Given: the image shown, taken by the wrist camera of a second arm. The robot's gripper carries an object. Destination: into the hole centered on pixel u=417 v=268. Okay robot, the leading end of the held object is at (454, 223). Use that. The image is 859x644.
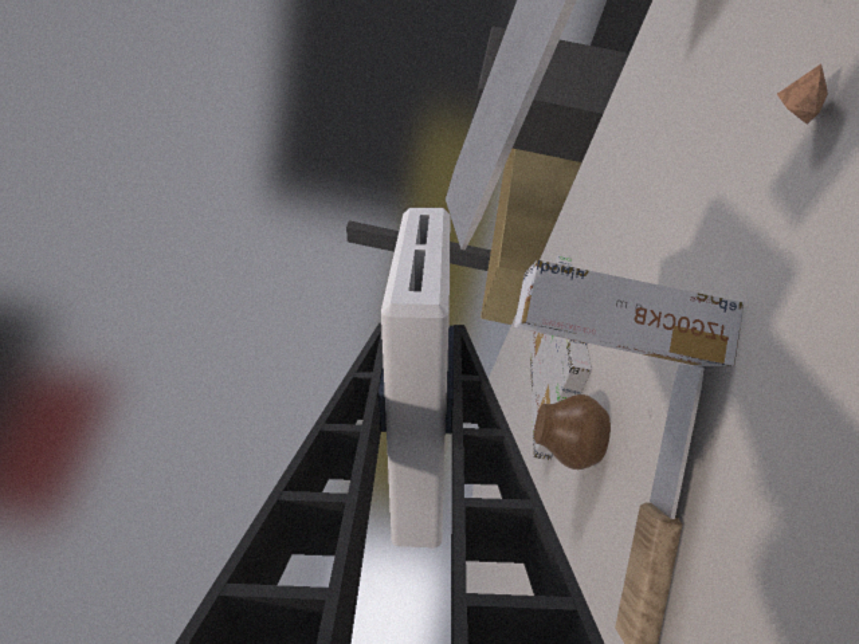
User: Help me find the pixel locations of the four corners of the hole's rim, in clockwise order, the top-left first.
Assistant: (414, 249), (425, 249), (421, 291), (408, 291)
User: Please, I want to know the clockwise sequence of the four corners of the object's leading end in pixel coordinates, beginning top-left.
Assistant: (445, 199), (448, 199), (464, 250), (461, 249)
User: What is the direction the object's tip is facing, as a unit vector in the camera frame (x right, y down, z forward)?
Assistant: [-0.30, 0.71, 0.63]
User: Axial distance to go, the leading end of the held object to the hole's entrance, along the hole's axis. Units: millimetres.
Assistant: 9.4 mm
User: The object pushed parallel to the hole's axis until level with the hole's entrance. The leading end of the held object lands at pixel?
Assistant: (453, 261)
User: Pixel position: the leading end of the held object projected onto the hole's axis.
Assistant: (417, 229)
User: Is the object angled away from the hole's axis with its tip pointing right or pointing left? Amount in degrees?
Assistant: Left, 17°
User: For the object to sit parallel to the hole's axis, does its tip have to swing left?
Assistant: No
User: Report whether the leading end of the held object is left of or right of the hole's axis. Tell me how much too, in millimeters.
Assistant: Right, 8.1 mm
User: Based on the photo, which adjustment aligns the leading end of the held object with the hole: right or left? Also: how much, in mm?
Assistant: Left, 8.1 mm
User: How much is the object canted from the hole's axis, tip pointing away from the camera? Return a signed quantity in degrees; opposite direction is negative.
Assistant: 10
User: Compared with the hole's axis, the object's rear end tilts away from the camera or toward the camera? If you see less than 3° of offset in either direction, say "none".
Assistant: Toward
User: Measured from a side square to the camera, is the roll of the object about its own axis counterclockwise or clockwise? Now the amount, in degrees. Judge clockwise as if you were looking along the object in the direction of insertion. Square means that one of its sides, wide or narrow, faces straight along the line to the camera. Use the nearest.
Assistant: Counterclockwise, 22°
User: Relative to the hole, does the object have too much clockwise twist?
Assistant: No.
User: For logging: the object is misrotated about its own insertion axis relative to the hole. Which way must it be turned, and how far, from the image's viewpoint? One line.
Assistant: clockwise 12 degrees
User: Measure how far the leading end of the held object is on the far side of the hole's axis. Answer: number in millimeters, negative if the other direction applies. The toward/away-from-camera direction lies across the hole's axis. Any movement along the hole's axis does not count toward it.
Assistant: 4.2
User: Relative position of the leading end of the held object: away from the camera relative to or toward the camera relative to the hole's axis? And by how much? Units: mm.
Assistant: Away, 4.2 mm
